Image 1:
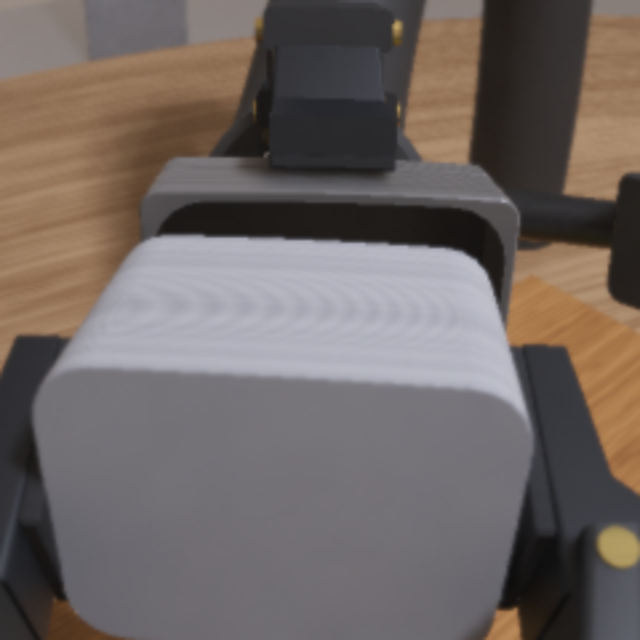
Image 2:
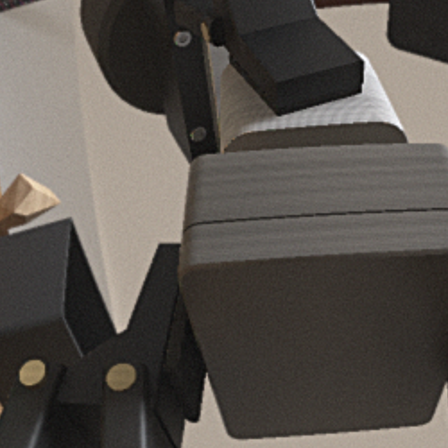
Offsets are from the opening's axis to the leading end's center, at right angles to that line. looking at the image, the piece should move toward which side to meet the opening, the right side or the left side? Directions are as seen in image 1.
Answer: the right side

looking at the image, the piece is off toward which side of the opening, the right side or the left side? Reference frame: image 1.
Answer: the left side

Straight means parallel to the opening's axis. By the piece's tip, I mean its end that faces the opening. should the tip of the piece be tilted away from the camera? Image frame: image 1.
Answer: yes

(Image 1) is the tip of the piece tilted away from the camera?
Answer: no

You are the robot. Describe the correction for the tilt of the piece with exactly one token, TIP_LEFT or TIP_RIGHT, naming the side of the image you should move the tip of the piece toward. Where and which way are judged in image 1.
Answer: TIP_LEFT
